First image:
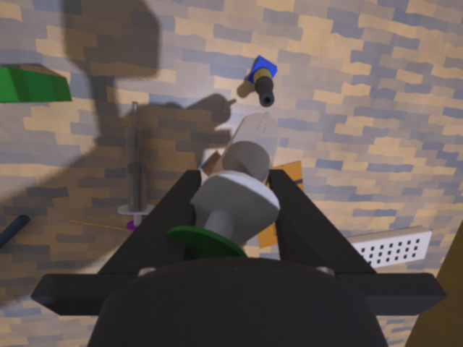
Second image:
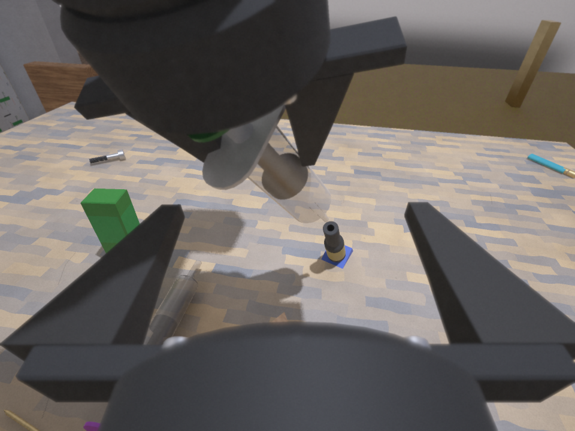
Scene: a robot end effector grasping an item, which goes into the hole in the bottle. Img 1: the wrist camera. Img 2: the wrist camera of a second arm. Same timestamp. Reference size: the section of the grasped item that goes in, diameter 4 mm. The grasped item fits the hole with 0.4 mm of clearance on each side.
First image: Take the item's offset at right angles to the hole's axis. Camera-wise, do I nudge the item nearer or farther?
nearer
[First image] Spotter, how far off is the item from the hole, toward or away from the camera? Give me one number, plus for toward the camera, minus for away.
-1 mm
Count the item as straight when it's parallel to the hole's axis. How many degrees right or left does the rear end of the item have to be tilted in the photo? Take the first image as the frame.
15° right.
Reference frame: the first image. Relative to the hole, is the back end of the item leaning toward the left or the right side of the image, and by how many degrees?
Toward the left side, 15 degrees
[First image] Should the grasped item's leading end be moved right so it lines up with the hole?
Yes
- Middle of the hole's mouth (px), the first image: (267, 100)
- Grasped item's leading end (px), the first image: (267, 114)
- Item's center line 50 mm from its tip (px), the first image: (245, 165)
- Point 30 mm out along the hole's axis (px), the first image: (271, 123)
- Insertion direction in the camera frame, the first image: [0.03, -0.67, 0.74]
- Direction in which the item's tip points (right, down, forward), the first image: [0.31, -0.64, 0.71]
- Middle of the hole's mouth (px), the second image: (330, 227)
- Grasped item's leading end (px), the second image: (326, 219)
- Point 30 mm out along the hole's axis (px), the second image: (325, 204)
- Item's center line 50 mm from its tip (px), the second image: (283, 175)
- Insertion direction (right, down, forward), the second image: [0.21, 0.47, 0.86]
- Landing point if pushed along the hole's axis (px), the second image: (329, 230)
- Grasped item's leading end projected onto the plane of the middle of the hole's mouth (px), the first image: (265, 103)
